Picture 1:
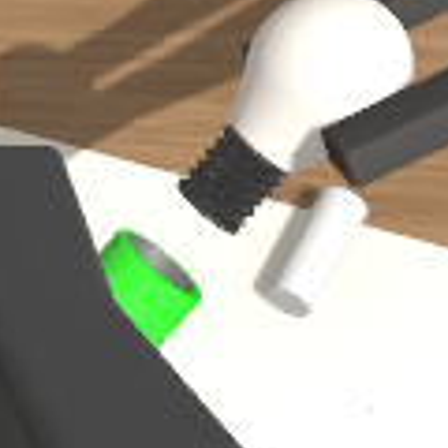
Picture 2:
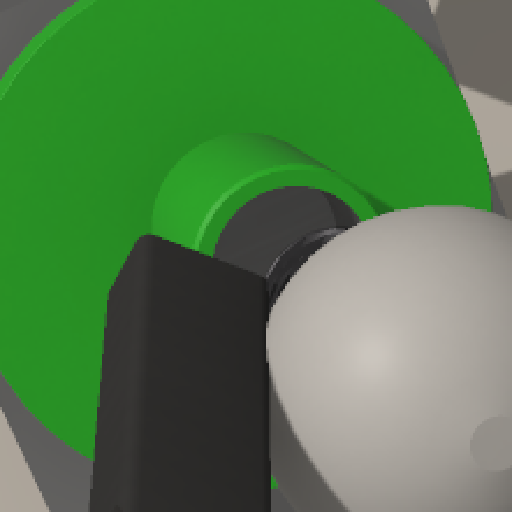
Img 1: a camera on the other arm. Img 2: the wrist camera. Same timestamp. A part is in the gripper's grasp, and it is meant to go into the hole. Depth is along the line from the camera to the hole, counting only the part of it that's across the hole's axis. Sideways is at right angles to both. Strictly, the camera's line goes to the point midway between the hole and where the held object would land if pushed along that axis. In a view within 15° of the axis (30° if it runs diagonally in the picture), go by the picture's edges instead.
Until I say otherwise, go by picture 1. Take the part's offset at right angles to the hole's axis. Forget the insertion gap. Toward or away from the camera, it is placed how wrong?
Too far away from the camera
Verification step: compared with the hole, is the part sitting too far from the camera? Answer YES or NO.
YES
